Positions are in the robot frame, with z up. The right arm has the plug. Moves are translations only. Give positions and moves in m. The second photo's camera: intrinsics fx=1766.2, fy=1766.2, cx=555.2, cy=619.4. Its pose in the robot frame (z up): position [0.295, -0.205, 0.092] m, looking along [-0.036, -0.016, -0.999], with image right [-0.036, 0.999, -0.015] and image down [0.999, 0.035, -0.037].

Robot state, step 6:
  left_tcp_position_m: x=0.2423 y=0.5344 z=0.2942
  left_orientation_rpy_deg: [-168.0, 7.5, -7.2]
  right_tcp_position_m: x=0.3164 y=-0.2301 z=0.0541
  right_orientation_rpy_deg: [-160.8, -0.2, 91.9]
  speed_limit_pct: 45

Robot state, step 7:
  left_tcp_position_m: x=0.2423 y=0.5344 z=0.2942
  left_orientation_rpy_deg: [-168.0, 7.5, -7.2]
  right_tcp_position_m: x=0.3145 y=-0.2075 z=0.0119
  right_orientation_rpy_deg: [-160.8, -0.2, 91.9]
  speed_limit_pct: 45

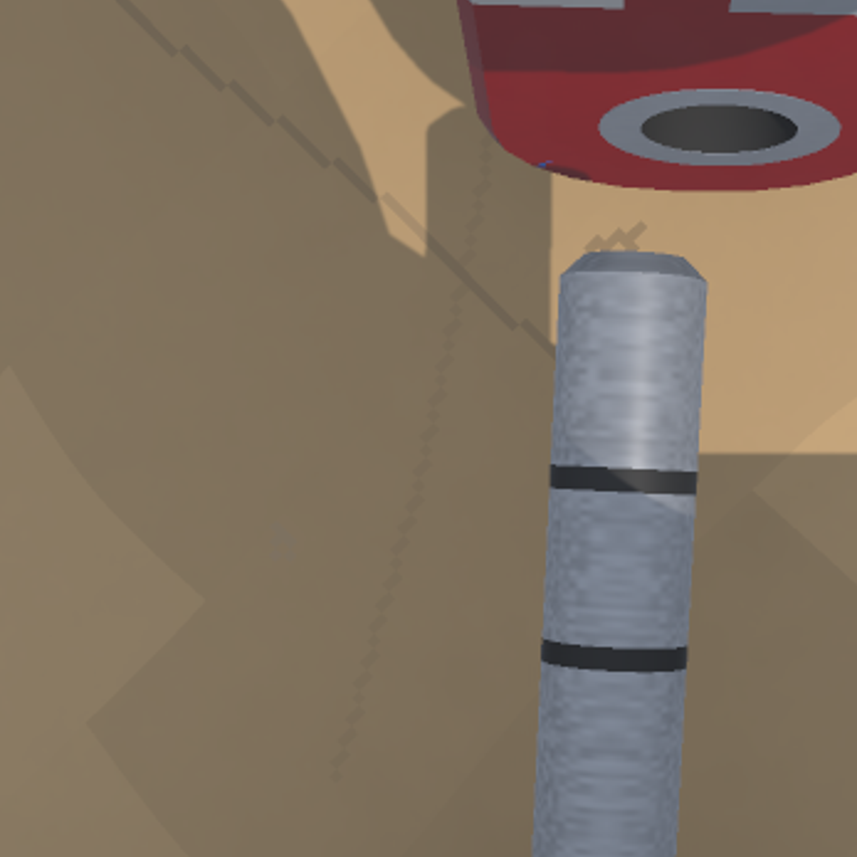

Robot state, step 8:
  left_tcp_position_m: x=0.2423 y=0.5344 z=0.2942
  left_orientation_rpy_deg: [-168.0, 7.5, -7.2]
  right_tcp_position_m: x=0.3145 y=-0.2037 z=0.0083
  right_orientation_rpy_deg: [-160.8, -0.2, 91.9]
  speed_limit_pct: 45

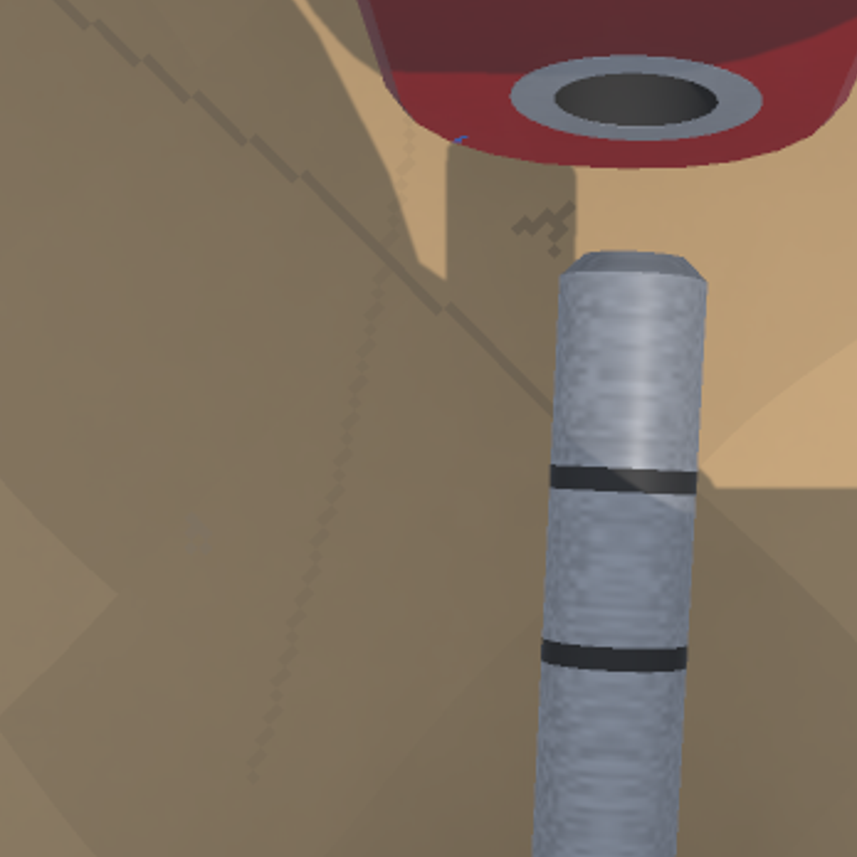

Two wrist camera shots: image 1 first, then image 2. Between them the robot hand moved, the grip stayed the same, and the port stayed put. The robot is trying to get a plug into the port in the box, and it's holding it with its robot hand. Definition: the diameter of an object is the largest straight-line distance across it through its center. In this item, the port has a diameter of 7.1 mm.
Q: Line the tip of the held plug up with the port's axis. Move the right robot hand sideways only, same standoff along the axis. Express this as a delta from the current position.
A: x=0.0000 y=-0.0002 z=0.0001

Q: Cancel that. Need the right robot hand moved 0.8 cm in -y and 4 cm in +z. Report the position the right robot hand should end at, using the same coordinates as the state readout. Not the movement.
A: x=0.3145 y=-0.2117 z=0.0483

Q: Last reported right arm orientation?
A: [-160.8, -0.2, 91.9]
